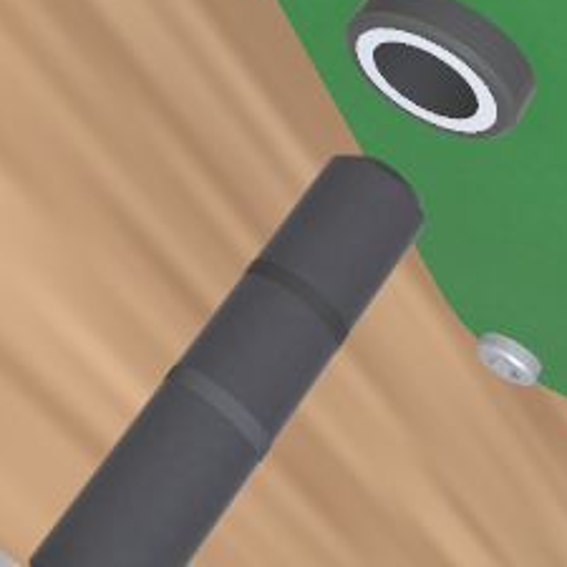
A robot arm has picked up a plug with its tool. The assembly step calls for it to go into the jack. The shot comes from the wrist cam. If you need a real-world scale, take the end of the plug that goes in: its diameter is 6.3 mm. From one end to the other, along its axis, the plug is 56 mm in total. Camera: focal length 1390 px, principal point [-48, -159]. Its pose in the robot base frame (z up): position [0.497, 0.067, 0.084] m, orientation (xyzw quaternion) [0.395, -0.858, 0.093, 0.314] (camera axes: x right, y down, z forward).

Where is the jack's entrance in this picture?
[424, 80]
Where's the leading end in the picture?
[384, 181]
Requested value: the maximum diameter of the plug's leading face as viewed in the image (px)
81 px
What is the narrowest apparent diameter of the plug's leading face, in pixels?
31 px
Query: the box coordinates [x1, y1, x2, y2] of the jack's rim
[373, 41, 478, 119]
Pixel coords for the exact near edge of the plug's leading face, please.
[392, 168]
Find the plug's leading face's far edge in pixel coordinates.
[375, 194]
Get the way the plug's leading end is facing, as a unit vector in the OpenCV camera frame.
[0.66, -0.64, 0.39]
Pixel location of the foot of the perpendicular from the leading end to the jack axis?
[363, 174]
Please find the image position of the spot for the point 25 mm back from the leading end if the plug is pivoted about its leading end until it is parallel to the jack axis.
[144, 555]
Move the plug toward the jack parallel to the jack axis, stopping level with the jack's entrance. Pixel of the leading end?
[445, 86]
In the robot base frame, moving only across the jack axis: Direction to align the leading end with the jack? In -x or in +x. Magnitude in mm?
0 mm
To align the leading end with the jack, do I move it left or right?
left
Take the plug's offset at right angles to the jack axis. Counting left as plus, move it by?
1 mm
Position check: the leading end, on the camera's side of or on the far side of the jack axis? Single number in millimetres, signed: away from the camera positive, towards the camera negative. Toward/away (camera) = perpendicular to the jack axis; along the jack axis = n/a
-1
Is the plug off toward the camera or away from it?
toward
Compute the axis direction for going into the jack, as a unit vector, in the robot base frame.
[0.00, -1.00, 0.00]
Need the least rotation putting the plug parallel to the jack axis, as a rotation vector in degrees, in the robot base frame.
[2, 0, 2]
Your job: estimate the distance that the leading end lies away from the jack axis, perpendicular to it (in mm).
1 mm
